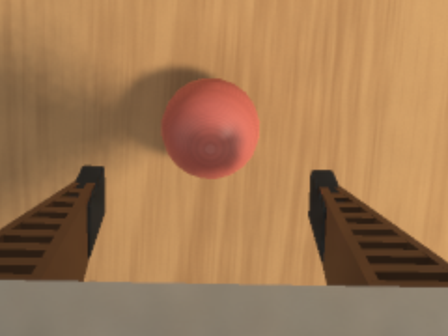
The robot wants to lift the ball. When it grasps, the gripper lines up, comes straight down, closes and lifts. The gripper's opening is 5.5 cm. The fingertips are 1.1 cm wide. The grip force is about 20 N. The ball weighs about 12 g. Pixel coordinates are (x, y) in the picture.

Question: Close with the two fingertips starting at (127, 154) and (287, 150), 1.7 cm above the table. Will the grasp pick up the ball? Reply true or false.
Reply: true
